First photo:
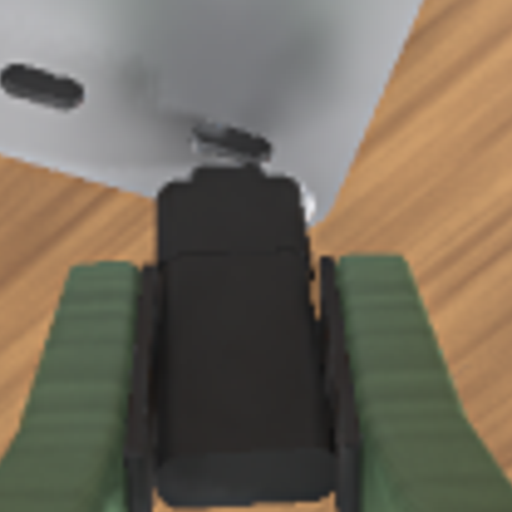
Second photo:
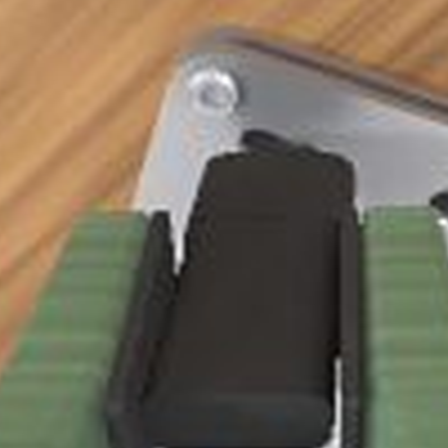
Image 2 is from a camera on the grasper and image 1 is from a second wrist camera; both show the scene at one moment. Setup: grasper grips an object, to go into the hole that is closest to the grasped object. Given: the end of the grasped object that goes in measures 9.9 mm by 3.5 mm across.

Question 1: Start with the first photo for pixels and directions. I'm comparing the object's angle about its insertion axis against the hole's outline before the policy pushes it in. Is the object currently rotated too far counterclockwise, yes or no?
Yes.

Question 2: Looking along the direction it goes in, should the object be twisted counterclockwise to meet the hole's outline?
No.

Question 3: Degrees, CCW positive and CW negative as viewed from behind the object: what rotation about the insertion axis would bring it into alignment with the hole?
-21°

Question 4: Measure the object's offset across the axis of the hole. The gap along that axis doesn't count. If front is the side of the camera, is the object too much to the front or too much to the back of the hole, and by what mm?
Too much to the back, 2 mm.

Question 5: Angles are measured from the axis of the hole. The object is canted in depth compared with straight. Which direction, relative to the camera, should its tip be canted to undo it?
Away from the camera

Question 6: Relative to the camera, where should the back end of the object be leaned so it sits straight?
Toward the camera
